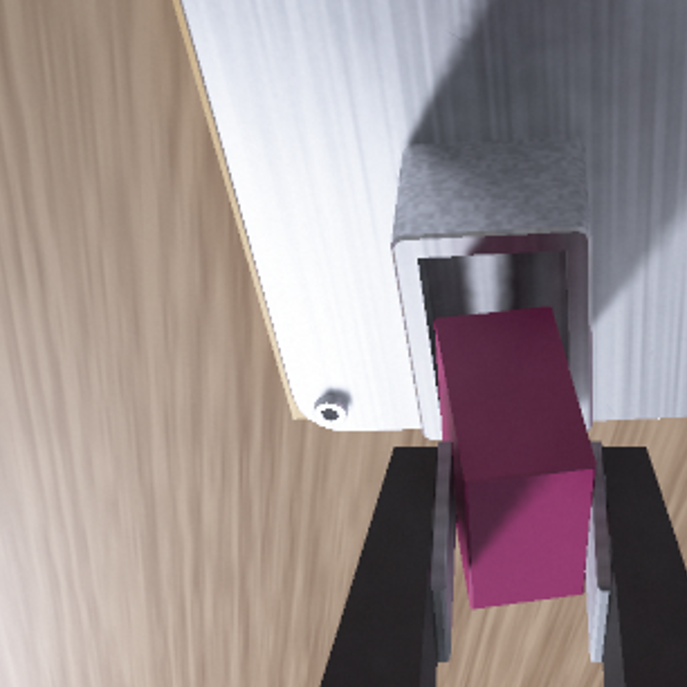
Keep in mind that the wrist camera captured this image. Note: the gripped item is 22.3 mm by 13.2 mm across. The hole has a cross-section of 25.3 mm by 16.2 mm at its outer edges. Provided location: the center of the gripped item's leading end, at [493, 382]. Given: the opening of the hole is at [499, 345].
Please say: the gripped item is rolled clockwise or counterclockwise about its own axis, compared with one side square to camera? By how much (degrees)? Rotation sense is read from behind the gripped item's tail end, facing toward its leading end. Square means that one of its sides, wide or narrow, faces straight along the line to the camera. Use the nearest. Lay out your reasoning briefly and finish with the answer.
Across its leading end, its midline runs from [438, 389] to [547, 376]
Square to the camera, that would run from [439, 395] to [547, 370]
So it's rolled about 9° clockwise
=> clockwise, 9 degrees
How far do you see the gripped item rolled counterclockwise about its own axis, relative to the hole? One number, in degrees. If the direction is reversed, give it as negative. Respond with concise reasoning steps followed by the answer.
Across its leading end, its midline runs from [438, 389] to [547, 376]
Matched to the hole, that would run from [439, 391] to [547, 374]
So it's rolled about 3° clockwise
=> -3
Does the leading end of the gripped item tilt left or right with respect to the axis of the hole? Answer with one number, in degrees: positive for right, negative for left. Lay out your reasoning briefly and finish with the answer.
Leading end at [493, 382]
20 mm back along its center line: [522, 511]
If it were straight, that would be at [491, 507]
The difference has a component of 30.8 px right
At about 9.28 px/mm, that's 30.8 / 9.28 = 3.3 mm
Its tail end leans asin(3.3 / 20) = 9° that way, so its leading end points left
=> -9
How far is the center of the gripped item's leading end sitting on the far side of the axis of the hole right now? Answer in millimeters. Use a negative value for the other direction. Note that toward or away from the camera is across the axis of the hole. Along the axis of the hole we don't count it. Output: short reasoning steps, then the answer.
Leading end at [493, 382], hole at [499, 345]
Gap along the axis ≈ 1.7 mm
Pushed straight in, it lands at [493, 373]
Its miss has a component of 28.2 px farther from the camera
Scale that way ≈ 6.49 px/mm
Offset = 28.2 / 6.49 = 4.3 mm
=> 4.3
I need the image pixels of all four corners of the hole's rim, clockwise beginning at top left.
[417, 258], [566, 250], [570, 420], [442, 426]
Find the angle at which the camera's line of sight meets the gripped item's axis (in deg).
45 degrees
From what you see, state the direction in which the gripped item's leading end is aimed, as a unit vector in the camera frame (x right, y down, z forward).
[-0.17, -0.78, 0.61]
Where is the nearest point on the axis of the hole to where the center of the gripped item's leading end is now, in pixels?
[499, 354]
